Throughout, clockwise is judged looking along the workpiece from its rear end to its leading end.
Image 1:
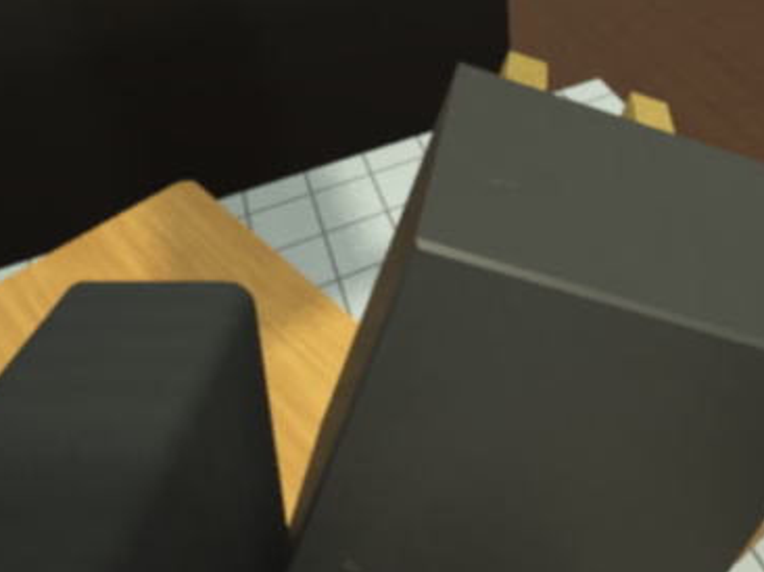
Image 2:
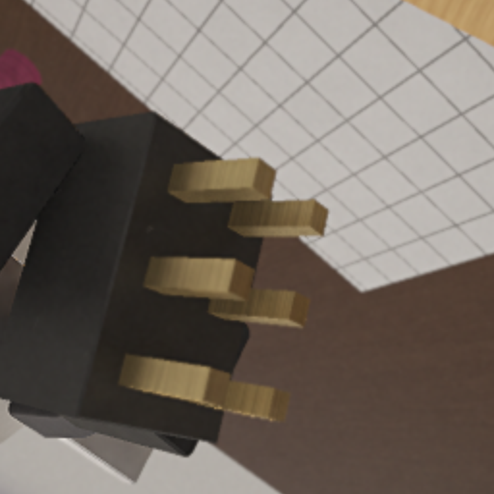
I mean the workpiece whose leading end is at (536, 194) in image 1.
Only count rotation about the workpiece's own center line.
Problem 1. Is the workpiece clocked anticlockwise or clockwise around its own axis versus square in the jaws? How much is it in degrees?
20° clockwise
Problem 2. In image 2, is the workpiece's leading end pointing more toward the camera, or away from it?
toward
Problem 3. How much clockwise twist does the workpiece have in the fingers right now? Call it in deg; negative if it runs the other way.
20
